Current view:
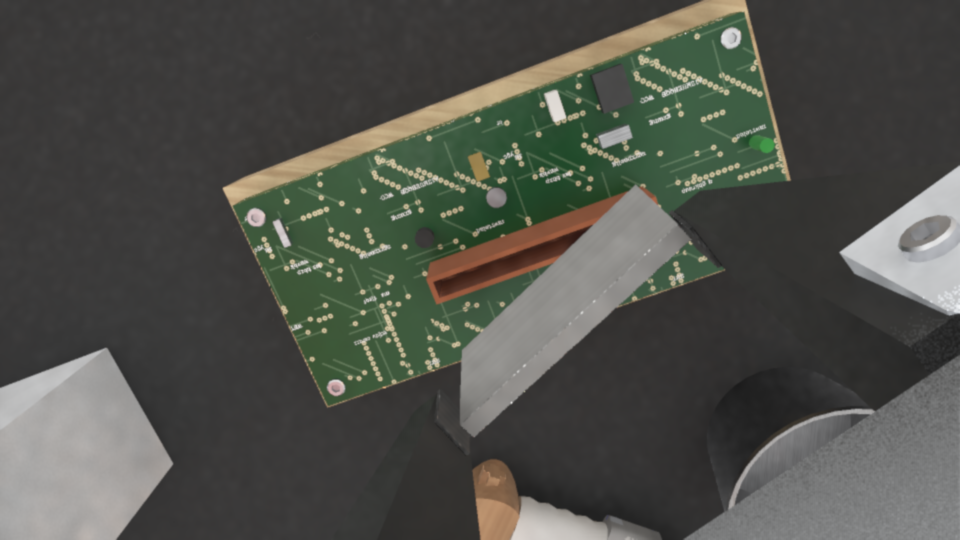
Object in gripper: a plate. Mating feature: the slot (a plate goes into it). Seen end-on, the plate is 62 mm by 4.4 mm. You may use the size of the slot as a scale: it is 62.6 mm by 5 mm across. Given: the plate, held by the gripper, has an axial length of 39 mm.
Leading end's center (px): (551, 275)
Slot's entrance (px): (543, 251)
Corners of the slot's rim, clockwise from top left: (432, 281), (652, 203), (657, 220), (439, 298)
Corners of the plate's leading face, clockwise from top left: (462, 350), (635, 184), (647, 196), (473, 360)
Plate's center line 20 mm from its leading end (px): (560, 303)
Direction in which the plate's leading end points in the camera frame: [-0.01, -0.31, 0.95]
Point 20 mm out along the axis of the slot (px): (550, 272)
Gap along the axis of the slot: 12 mm
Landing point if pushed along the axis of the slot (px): (547, 263)

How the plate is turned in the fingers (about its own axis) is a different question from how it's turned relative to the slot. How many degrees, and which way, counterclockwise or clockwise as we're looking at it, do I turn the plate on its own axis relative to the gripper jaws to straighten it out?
6 degrees clockwise

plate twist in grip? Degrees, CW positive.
-6°

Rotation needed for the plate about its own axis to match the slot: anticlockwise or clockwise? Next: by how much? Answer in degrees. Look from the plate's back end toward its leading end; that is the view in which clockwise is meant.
Clockwise, 25 degrees

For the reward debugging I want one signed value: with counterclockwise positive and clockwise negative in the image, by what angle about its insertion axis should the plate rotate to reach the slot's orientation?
-25°

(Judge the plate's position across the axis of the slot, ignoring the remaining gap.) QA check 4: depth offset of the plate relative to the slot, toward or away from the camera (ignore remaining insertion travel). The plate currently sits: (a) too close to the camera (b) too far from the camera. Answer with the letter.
b

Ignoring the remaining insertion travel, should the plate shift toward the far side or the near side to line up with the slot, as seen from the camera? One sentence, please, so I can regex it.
It should shift toward the near side.

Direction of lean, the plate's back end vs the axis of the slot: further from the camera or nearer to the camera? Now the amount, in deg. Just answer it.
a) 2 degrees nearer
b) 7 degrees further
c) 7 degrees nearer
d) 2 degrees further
d

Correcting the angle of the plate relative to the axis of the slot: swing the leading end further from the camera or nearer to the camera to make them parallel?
Further
